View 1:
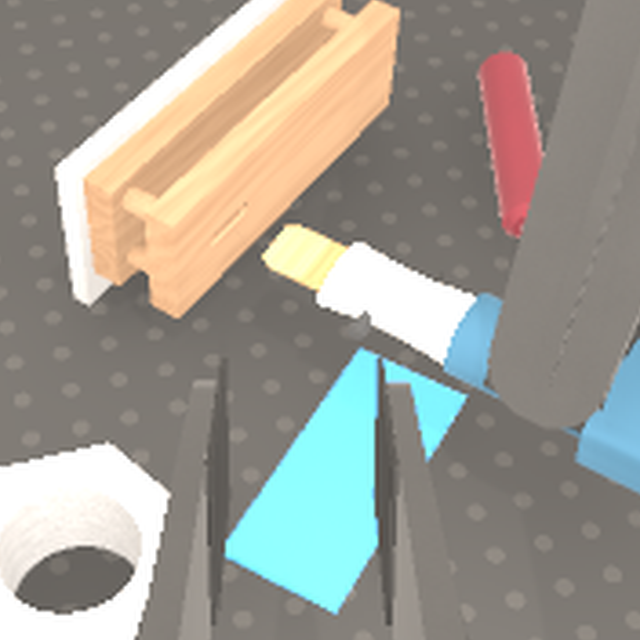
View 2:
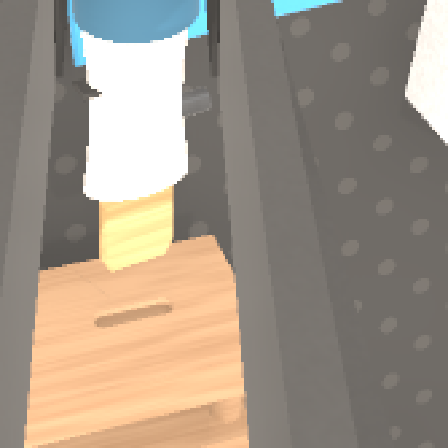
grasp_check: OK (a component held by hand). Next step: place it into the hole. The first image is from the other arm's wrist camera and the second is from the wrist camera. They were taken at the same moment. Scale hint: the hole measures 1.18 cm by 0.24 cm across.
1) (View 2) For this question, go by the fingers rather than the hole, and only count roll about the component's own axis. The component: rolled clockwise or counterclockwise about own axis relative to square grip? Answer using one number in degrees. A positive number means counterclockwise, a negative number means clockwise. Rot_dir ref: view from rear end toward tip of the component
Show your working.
Across its tip, its midline runs from (108, 268) to (164, 249)
Square in the fingers, that would run from (105, 258) to (167, 258)
So it's rolled about 25° counterclockwise
Answer: 25
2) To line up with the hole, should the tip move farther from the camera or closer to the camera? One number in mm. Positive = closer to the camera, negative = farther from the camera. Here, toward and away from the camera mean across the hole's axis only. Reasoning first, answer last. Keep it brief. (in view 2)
View 2: tip at (136, 258), hole at (133, 312)
View 1: tip at (275, 242), hole at (228, 223)
Let g be the gap along the axis, d the offset away from view 2's camera, and s the offset to the right in view 2
s ≈ 0.6 mm
In view 2 it looks 7.4 mm out along the axis: 0.74 g + 0.67 d = 7.4
In view 1 it looks -1.1 mm across the axis (down is positive): 0.82 d + 0.58 s = -1.1
Solving: g = 11.6 mm, d = -1.8 mm
Answer: -1.8
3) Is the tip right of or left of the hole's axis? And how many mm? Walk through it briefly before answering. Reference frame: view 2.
Tip at (136, 258), hole at (133, 312)
Gap along the axis ≈ 11.5 mm
Pushed straight in, it lands at (136, 320)
Its miss has a component of 3.7 px right
Scale that way ≈ 6.62 px/mm
Offset = 3.7 / 6.62 = 0.6 mm
Answer: 0.6 mm right
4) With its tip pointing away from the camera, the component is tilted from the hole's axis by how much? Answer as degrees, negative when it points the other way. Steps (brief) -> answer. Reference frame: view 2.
If it were straight, the component would be seen about 50° from end-on
It's seen about 47° from end-on
Its rear end leans 50 - 47 = 3° closer to the camera, so its tip points farther from the camera
Answer: 3
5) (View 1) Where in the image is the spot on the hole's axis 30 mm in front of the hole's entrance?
(353, 289)
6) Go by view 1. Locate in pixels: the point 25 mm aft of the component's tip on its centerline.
(383, 293)
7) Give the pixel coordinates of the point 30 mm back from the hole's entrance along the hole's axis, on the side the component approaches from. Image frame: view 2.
(132, 146)
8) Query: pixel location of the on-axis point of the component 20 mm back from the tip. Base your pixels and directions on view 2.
(136, 148)
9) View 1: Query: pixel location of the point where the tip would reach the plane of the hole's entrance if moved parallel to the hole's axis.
(228, 217)
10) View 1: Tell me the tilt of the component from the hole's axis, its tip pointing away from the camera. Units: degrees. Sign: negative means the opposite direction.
2
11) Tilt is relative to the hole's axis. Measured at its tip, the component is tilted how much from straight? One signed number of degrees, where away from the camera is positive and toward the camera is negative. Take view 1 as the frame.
+2°
